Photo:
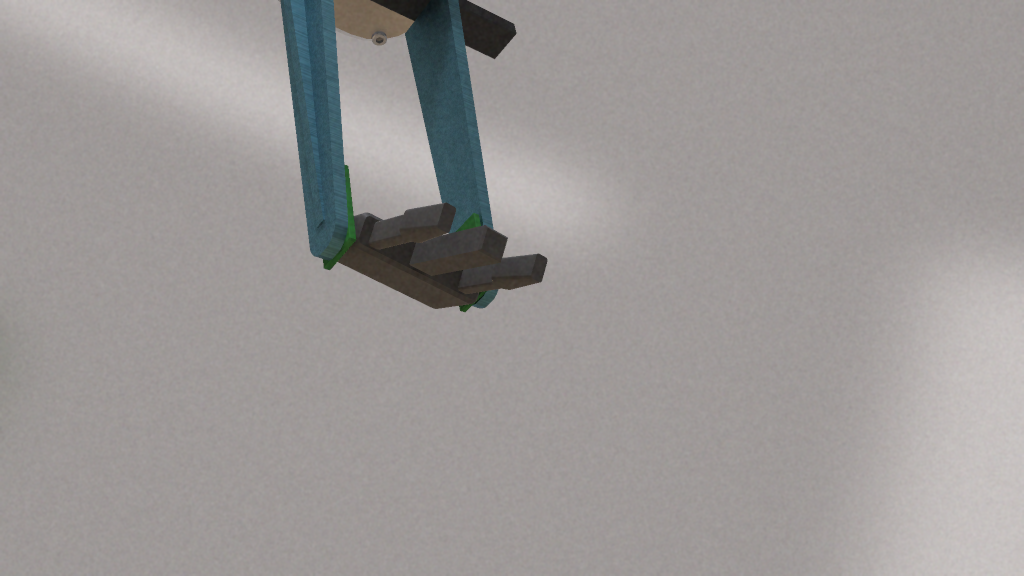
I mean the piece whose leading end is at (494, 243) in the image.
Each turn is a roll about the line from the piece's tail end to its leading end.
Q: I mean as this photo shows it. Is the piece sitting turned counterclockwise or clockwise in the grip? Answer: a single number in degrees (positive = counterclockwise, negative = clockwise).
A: -8
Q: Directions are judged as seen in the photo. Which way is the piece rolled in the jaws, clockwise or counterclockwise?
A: clockwise
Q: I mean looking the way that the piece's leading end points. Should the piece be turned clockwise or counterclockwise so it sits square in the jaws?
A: clockwise
